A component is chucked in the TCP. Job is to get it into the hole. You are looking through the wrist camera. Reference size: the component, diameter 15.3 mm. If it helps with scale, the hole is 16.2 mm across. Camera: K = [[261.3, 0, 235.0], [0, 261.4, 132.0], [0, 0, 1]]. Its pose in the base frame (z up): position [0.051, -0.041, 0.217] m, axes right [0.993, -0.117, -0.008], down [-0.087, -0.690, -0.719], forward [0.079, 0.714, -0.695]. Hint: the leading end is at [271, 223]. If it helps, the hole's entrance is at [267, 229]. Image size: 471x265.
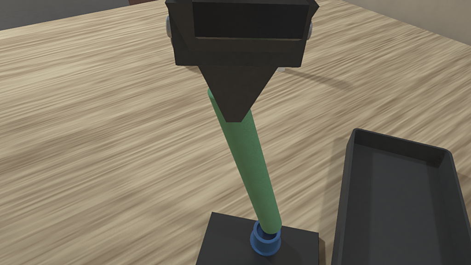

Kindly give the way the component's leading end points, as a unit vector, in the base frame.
[0.24, -0.03, -0.97]
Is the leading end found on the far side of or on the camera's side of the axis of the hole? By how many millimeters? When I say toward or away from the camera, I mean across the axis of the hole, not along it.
camera's side, 1.2 mm
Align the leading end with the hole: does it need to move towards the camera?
no
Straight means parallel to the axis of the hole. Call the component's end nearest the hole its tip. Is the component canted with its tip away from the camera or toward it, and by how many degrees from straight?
Tip away from the camera, 4°
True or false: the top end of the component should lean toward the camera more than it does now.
False
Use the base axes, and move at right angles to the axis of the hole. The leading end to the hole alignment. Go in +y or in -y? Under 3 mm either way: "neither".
neither
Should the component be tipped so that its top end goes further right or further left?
right
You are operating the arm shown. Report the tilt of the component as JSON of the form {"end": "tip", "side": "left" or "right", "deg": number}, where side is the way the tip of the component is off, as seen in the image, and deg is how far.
{"end": "tip", "side": "right", "deg": 13}
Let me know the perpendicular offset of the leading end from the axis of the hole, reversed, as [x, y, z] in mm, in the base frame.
[-1.6, 1.9, 0.0]
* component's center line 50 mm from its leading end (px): [258, 184]
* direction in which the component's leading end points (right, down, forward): [0.25, 0.70, 0.67]
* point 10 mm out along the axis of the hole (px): [268, 223]
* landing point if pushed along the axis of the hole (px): [269, 231]
